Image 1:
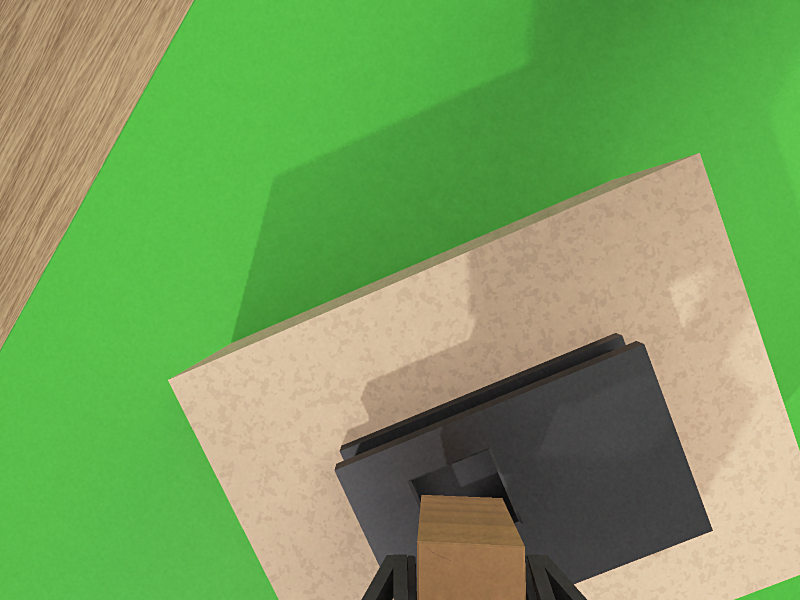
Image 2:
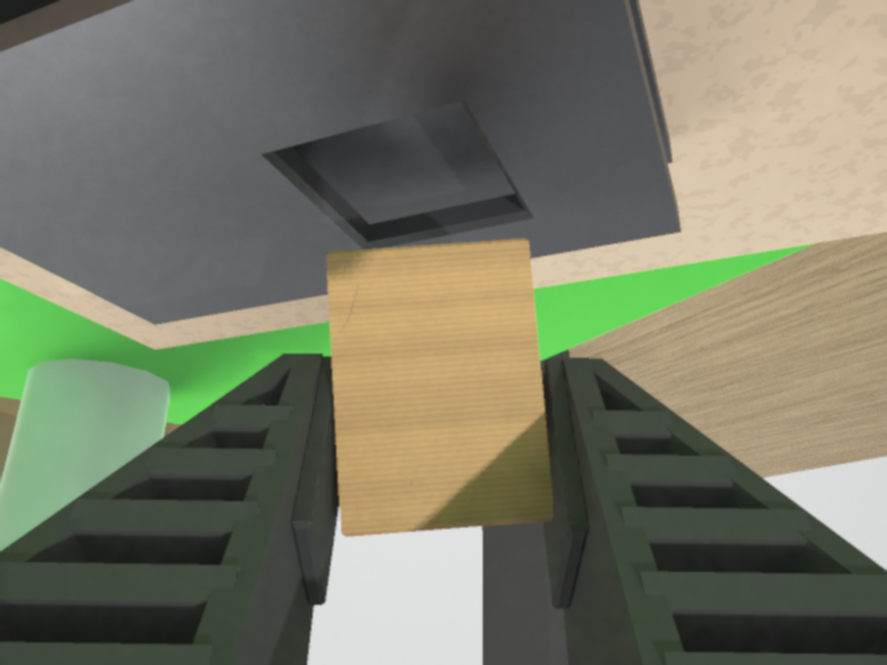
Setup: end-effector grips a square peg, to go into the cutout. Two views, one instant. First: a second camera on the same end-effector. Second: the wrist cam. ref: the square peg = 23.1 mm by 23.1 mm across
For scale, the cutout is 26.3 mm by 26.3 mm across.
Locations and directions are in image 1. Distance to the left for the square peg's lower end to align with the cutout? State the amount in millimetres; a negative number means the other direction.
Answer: -3.8

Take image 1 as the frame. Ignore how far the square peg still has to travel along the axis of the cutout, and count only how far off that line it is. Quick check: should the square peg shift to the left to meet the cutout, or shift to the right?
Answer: It should shift to the right.

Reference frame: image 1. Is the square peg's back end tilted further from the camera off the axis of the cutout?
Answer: no

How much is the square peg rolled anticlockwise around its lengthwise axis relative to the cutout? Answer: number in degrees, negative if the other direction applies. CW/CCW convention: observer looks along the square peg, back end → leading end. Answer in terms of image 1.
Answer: -23

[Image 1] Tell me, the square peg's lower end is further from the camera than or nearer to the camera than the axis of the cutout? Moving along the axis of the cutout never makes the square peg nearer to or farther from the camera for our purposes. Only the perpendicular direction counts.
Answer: further

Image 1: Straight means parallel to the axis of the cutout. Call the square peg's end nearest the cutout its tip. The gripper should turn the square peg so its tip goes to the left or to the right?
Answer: So the tip goes to the left.

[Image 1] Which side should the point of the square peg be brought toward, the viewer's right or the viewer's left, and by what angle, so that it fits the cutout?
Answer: The viewer's left, 2°
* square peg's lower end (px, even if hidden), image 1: (461, 538)
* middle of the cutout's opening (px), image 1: (465, 503)
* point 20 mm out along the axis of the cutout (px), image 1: (478, 547)
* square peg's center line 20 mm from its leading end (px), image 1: (467, 574)
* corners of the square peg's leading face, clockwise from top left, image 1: (423, 496), (500, 499), (502, 582), (422, 577)
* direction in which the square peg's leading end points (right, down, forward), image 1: [0.09, 0.13, 0.99]
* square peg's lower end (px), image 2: (428, 267)
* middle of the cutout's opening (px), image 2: (406, 188)
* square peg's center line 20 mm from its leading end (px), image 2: (439, 422)
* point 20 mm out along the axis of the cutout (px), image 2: (401, 321)
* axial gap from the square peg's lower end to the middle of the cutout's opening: 13.3 mm
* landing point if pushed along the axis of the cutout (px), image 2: (430, 179)
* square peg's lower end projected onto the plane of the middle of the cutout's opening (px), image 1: (455, 509)

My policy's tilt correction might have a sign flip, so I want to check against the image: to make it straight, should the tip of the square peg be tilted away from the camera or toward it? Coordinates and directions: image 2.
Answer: The tip should be tilted away from the camera.

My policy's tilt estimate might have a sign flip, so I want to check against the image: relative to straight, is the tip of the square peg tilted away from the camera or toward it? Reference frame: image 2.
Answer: The tip is tilted toward the camera.
